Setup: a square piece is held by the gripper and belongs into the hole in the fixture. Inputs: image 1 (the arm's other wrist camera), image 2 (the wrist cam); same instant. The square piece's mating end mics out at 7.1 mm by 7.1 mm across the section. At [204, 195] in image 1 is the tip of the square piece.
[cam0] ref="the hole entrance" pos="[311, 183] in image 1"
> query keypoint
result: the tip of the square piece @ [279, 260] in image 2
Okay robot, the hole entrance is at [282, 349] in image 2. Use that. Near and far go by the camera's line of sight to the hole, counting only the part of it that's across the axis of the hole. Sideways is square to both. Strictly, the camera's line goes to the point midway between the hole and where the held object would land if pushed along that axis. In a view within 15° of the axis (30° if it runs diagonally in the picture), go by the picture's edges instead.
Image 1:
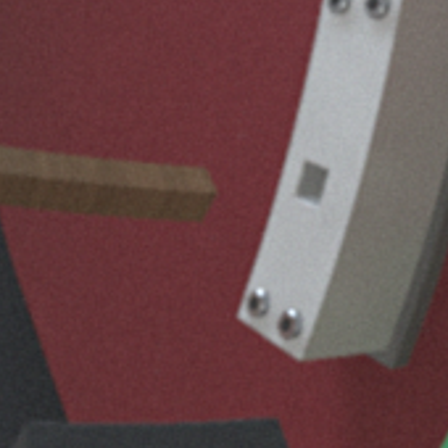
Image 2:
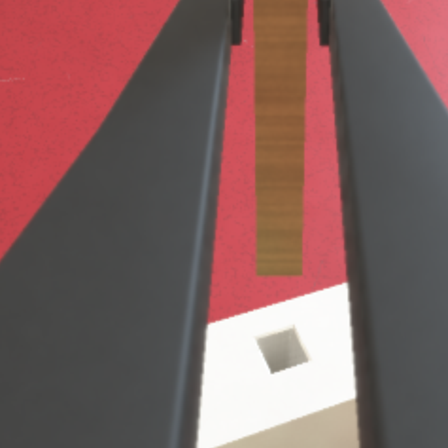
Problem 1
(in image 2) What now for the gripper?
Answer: Swing the square piece's tail end 6 deg to the right and 5 deg toward the viewer, pivoting on its tip. Twist it 24 deg anticlockwise, as seen from its tail end. Move the square piece 2.9 mm to the right and 1.9 mm away from the viewer. Then guide it straight in.
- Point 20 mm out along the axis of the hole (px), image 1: [231, 178]
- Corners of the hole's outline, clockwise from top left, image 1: [304, 160], [327, 169], [317, 206], [294, 196]
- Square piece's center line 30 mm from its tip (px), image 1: [46, 181]
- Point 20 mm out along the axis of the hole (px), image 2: [294, 275]
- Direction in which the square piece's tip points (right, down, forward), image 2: [-0.01, 0.86, 0.51]
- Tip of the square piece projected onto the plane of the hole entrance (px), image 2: [264, 355]
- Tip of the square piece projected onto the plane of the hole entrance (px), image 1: [306, 200]
